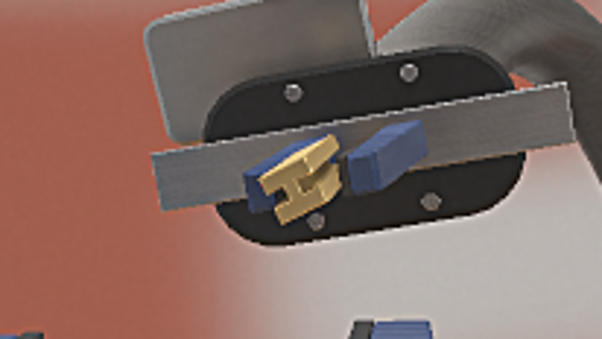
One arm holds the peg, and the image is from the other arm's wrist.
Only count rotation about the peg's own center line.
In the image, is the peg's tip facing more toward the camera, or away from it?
toward

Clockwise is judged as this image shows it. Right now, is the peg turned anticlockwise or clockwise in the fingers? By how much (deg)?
17° anticlockwise

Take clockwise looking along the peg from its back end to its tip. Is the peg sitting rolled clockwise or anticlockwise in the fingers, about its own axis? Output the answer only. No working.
clockwise

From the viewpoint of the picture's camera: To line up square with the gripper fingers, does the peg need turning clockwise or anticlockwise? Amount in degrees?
17° clockwise
